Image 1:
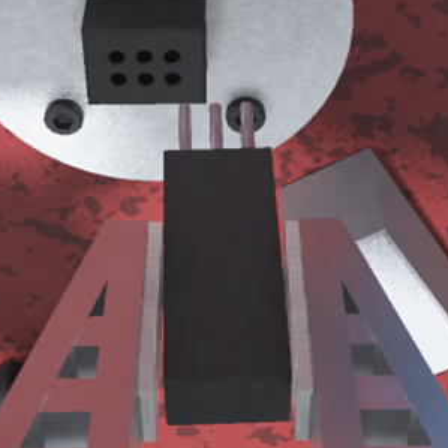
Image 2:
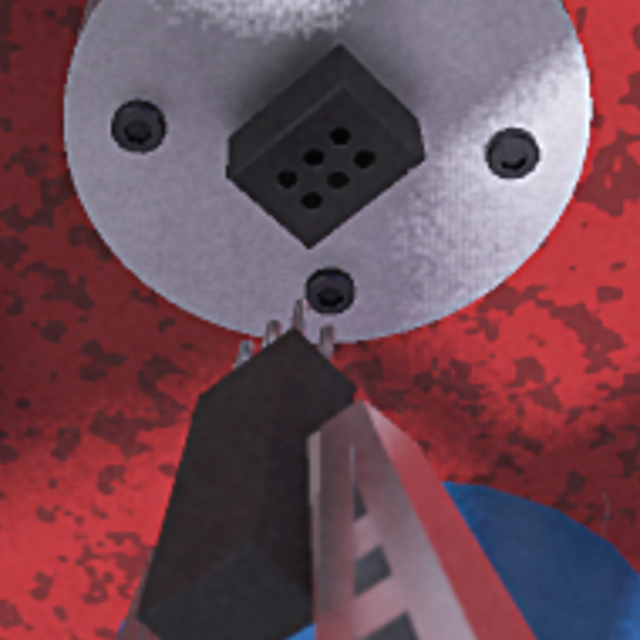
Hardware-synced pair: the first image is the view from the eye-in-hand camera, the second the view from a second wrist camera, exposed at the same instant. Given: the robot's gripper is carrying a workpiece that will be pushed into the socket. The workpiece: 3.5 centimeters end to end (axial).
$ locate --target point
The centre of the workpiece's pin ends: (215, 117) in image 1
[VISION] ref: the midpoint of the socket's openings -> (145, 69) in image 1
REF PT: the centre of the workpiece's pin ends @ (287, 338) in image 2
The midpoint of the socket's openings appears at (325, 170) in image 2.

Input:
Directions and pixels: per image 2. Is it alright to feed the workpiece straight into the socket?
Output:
Not yet. Tilt the workpiece's tail end 7 deg right and 5 deg away from the camera, pivoting on its tip. Move the workpiece 4.3 mm right and 8.8 mm toward the camera. Then push it straight in.
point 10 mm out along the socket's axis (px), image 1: (140, 117)
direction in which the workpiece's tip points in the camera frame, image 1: [-0.03, -0.66, 0.75]
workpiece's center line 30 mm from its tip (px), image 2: (242, 564)
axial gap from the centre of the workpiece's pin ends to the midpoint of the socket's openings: 14.9 mm
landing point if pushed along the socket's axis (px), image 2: (285, 246)
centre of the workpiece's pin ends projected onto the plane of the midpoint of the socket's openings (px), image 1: (215, 43)
